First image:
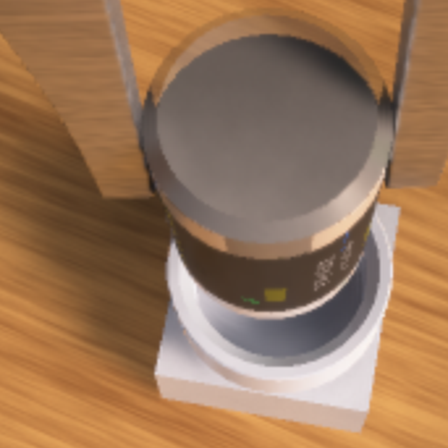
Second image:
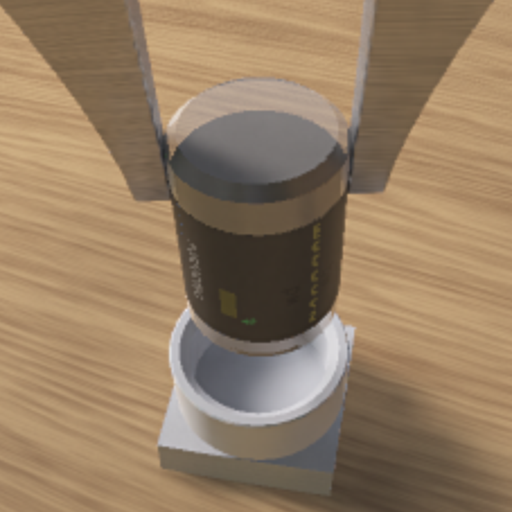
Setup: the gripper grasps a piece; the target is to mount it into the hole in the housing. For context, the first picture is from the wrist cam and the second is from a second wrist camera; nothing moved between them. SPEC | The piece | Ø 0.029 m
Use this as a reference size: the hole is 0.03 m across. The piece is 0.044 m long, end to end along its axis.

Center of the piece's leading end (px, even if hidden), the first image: [270, 228]
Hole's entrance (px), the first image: [279, 267]
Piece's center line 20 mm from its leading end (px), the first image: [269, 185]
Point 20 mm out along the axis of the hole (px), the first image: [278, 233]
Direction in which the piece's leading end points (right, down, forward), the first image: [0.03, 0.23, 0.97]
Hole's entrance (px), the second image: [258, 346]
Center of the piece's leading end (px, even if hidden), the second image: [263, 299]
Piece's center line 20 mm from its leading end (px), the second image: [260, 229]
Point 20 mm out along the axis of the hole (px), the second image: [256, 289]
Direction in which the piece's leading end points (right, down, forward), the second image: [0.04, 0.63, 0.78]
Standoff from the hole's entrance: 18 mm
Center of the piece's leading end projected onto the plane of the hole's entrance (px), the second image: [264, 351]
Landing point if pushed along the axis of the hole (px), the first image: [271, 260]

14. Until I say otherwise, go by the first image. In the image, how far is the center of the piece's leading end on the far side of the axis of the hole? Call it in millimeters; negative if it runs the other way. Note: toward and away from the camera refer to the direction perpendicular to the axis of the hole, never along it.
1
